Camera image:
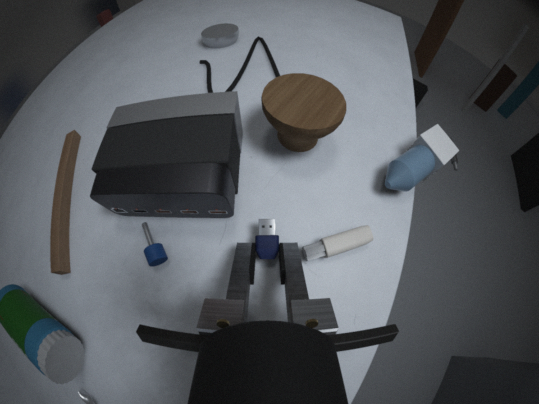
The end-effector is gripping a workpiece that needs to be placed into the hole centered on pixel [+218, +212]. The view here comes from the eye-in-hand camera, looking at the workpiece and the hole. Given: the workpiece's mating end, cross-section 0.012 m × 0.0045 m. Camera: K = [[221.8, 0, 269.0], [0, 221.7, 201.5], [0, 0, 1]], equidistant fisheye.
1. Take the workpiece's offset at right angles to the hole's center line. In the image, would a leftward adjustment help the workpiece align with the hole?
Yes
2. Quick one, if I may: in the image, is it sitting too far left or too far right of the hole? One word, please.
right
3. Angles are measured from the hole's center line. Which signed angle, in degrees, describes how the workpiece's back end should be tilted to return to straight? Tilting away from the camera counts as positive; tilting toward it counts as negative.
-10.2°
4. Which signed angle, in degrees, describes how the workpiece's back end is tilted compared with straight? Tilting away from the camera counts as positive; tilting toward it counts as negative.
+10.2°
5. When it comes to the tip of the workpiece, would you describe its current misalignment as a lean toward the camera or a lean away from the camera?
Toward
